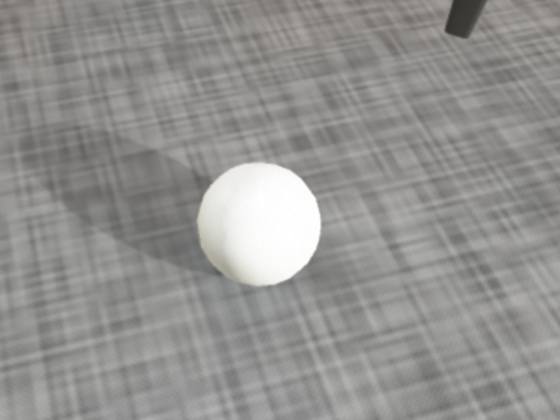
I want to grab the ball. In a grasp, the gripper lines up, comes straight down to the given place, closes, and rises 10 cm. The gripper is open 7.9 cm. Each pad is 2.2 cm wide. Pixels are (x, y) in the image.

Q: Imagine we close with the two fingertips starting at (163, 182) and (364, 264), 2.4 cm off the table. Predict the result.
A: It's held firmly, and lifts cleanly.
